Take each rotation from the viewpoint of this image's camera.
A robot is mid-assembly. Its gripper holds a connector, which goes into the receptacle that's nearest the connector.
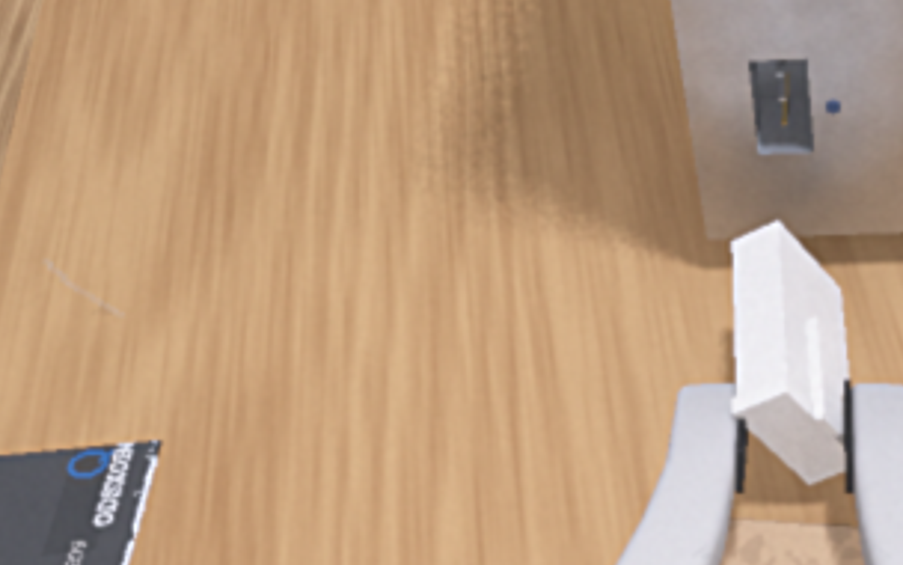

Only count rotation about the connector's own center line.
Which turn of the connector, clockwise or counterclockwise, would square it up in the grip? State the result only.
clockwise
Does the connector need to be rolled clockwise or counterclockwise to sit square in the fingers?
clockwise
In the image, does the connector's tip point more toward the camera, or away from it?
away
